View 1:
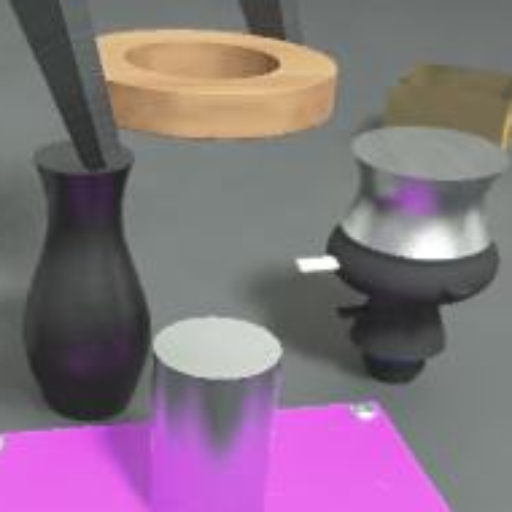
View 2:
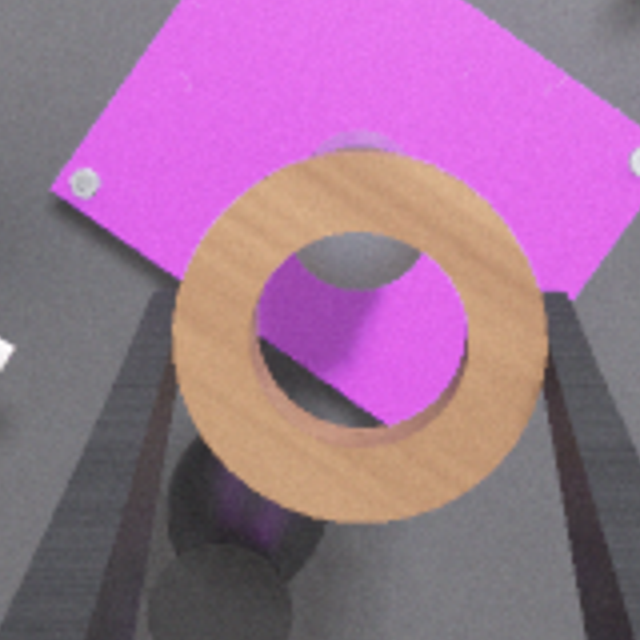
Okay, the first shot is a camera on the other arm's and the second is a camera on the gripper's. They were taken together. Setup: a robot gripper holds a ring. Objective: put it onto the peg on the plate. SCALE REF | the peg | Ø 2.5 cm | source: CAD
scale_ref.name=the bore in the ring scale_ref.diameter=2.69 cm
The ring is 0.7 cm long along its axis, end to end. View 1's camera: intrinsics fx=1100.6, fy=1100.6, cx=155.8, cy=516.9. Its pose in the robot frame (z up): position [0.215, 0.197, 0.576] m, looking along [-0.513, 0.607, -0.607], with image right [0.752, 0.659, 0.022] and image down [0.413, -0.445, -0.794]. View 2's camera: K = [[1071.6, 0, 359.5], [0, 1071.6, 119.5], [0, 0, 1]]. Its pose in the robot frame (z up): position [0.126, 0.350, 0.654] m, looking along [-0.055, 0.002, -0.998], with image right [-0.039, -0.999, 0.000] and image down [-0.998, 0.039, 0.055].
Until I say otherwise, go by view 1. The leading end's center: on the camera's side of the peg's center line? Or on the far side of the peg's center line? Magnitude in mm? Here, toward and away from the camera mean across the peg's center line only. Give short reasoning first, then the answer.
Leading end at [199, 101], peg at [217, 346]
Gap along the axis ≈ 45.5 mm
Pushed straight on, it lands at [189, 334]
Its miss has a component of 10.7 px away from the camera
Scale that way ≈ 2.42 px/mm
Offset = 10.7 / 2.42 = 4.4 mm
Final answer: far side, 4.4 mm
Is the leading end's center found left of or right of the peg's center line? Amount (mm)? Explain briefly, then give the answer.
Leading end at [199, 101], peg at [217, 346]
Gap along the axis ≈ 45.5 mm
Pushed straight on, it lands at [189, 334]
Its miss has a component of 28.9 px left
Scale that way ≈ 5.06 px/mm
Offset = 28.9 / 5.06 = 5.7 mm
Final answer: left, 5.7 mm
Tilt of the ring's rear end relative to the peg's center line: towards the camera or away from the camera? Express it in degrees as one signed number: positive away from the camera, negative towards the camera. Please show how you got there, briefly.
If it were straight, the ring would be seen about 73° from end-on
It's seen about 76° from end-on
Its rear end leans 76 - 73 = 3° away from the camera, so its leading end points towards the camera
Final answer: 3
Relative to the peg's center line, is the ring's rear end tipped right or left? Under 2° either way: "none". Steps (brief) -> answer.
Leading end at [199, 101]
10 mm back along its center line: [203, 39]
If it were straight, that would be at [202, 40]
The difference has a component of 1.0 px right
At about 5.93 px/mm, that's 1.0 / 5.93 = 0.2 mm
Its rear end leans asin(0.2 / 10) = 1° that way, so its leading end points left
Final answer: none
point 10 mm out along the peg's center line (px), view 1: [220, 300]
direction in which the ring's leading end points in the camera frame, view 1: [-0.04, 0.82, 0.58]
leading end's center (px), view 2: [360, 326]
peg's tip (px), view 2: [358, 218]
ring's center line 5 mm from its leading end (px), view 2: [359, 336]
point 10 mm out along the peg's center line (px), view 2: [358, 227]
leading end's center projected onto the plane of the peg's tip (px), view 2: [360, 260]
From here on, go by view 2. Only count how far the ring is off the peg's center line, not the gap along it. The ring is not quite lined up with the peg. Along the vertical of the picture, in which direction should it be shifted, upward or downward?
Upward
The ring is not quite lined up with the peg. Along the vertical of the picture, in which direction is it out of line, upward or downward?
Downward
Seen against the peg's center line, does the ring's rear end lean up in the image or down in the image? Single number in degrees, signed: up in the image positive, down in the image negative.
-1
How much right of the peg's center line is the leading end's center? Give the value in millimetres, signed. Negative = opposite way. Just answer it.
0.3
